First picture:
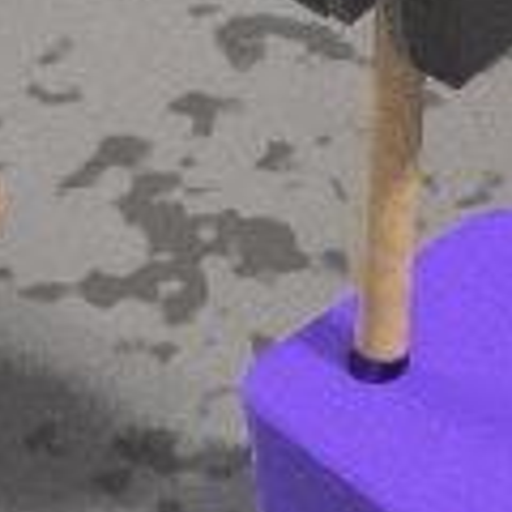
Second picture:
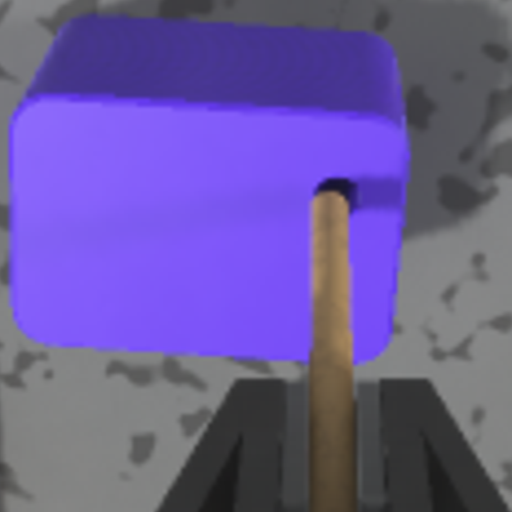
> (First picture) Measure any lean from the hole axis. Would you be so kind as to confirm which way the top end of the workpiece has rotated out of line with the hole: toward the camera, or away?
Away

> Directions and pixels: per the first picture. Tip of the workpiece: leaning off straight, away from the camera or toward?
Toward

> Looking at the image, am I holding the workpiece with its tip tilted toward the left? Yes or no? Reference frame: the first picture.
Yes

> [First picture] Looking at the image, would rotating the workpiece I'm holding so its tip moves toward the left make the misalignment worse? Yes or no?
Yes

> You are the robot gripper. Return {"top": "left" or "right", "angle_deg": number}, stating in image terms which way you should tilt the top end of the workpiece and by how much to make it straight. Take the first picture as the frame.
{"top": "left", "angle_deg": 7}

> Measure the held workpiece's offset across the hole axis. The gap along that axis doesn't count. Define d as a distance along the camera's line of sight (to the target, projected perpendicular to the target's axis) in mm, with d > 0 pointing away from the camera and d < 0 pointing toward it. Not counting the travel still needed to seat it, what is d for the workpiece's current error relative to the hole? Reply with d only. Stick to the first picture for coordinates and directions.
-0.8

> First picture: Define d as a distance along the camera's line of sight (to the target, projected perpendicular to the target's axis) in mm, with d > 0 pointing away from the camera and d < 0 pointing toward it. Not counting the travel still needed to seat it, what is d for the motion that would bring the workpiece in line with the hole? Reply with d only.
0.8
